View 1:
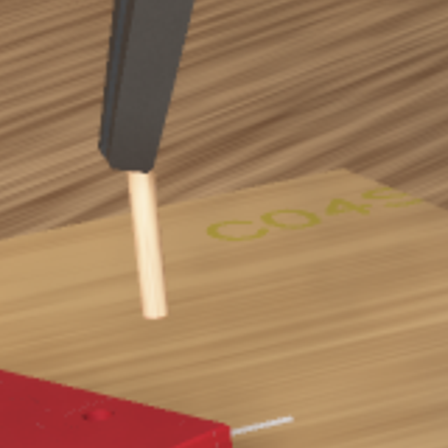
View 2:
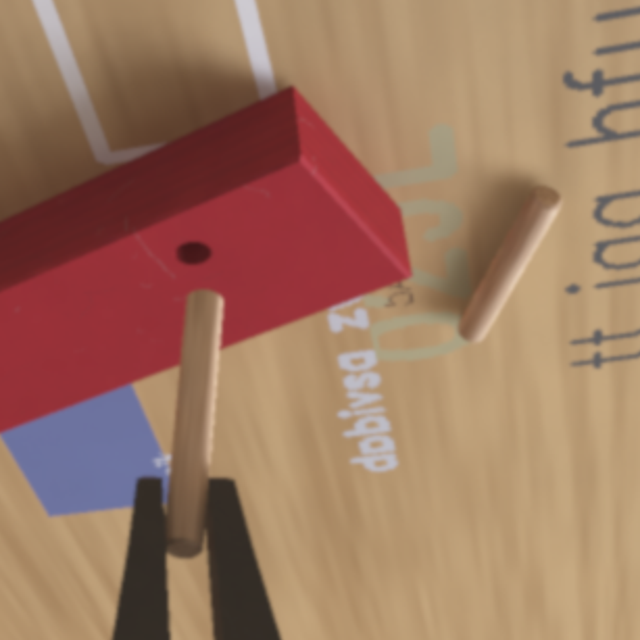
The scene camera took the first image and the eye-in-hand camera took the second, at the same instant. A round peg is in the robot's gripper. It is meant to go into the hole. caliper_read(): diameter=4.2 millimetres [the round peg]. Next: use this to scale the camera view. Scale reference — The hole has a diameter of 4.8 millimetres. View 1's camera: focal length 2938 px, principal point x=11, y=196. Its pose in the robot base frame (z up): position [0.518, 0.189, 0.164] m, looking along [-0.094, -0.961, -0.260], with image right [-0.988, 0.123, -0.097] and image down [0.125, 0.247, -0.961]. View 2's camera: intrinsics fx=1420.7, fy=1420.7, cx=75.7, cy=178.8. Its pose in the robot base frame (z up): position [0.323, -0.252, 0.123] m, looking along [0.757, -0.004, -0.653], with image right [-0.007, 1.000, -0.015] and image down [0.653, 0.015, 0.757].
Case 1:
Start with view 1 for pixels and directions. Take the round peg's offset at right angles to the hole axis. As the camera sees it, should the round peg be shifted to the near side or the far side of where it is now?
the near side
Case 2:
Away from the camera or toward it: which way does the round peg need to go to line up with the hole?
toward
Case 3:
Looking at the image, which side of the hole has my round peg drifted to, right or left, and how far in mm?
Right, 10.4 mm
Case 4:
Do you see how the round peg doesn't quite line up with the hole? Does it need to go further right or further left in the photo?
It needs to go further left.
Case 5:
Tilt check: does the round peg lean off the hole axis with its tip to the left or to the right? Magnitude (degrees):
right, 1 deg
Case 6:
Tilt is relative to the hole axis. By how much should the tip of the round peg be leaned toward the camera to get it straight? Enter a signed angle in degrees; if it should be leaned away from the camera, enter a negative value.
-7°
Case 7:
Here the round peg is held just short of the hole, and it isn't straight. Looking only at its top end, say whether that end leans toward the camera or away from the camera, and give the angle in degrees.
Away from the camera, 7°
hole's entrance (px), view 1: x=97, y=415
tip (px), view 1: x=156, y=317
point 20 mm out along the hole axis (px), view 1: x=85, y=292
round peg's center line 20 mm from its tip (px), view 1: x=142, y=189
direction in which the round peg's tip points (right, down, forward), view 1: [0.11, 0.98, 0.15]
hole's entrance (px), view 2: x=193, y=253
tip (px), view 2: x=205, y=297
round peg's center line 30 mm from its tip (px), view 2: x=183, y=536
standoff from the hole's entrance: 14.6 mm
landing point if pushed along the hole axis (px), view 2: x=199, y=200
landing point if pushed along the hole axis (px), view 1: x=164, y=406
